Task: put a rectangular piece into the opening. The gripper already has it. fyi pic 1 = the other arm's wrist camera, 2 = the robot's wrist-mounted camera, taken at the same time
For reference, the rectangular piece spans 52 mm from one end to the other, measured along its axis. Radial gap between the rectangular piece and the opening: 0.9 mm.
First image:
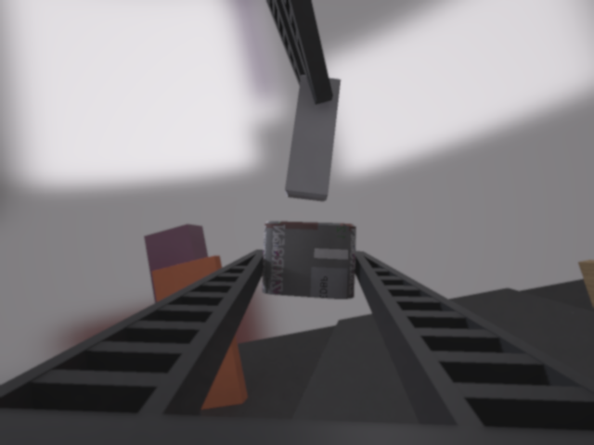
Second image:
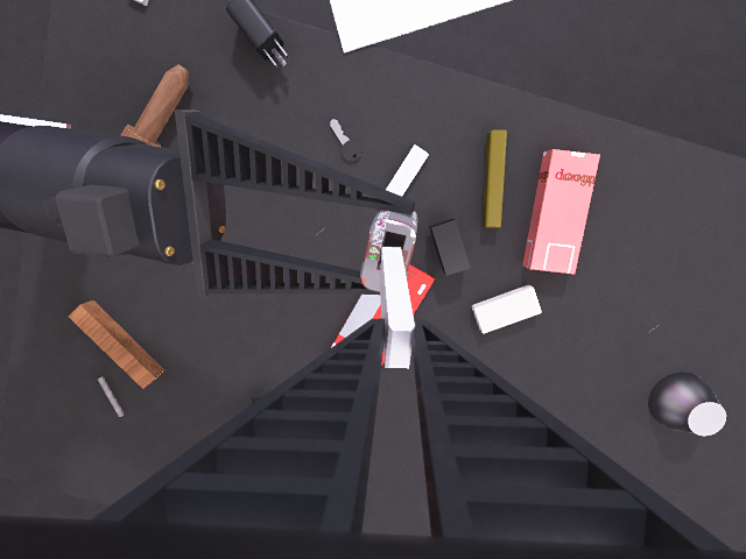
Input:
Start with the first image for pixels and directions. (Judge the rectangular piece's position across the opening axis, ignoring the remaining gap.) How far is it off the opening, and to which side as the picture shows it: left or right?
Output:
1 mm to the right
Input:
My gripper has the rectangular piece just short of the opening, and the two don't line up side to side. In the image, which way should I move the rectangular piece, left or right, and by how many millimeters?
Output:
Left, 1 mm
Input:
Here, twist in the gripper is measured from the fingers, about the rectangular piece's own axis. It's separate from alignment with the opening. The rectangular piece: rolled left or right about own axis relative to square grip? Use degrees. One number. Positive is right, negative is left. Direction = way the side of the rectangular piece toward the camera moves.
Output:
-5
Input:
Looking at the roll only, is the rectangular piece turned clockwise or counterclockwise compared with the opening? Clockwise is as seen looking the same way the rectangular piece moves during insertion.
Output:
Counterclockwise
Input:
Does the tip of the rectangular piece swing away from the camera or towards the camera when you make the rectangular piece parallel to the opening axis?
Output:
Away
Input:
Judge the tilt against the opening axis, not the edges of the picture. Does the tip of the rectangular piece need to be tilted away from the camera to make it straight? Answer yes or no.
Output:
yes
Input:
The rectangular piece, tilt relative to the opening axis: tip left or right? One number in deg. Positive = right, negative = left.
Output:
-5
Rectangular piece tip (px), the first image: [305, 197]
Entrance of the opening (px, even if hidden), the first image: [302, 223]
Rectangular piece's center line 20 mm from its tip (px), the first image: [311, 150]
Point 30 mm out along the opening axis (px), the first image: [305, 147]
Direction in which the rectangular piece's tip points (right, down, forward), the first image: [-0.13, 0.97, -0.20]
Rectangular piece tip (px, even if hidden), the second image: [389, 264]
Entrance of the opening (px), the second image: [391, 253]
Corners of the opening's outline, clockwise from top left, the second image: [385, 230], [406, 235], [396, 274], [376, 269]
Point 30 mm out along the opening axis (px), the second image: [383, 284]
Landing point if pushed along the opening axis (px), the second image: [391, 254]
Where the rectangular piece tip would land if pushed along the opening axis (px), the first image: [304, 223]
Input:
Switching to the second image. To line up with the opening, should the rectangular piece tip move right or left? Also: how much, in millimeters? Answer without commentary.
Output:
1 mm left
